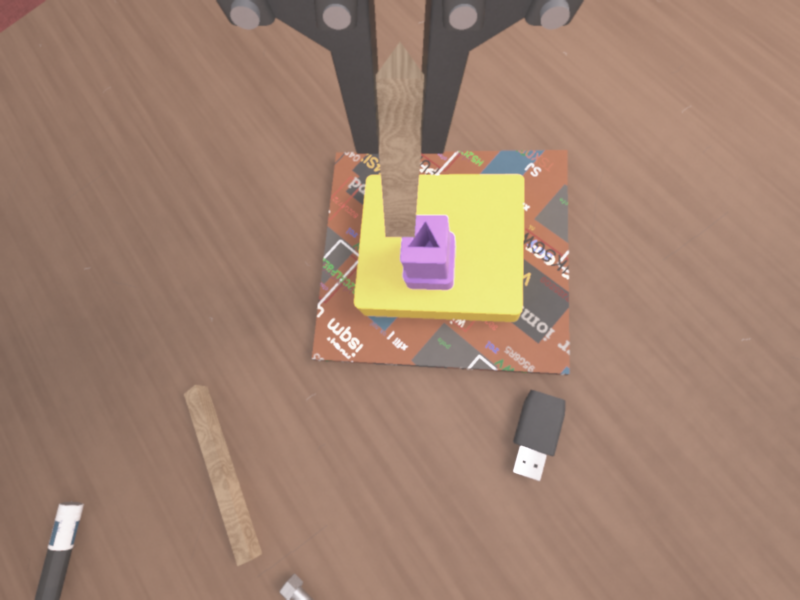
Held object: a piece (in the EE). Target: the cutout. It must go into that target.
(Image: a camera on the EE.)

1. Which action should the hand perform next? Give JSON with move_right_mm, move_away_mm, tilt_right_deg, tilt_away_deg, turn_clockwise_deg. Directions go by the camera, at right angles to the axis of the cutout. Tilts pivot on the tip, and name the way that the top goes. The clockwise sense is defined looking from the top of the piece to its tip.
{"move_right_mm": 8.2, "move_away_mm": -3.3, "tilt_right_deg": -8, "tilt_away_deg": 1, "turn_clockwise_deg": 4}
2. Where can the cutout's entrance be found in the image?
(424, 238)
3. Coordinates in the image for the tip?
(399, 229)
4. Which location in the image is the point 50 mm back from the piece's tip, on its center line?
(399, 159)
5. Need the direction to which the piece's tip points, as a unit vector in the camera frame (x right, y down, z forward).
[0.00, 0.28, 0.96]
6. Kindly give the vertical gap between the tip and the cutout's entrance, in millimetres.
8.2 mm
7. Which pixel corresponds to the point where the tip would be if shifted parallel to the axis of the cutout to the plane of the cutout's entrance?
(402, 237)
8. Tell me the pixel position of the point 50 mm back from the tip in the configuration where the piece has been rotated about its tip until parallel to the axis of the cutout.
(375, 163)
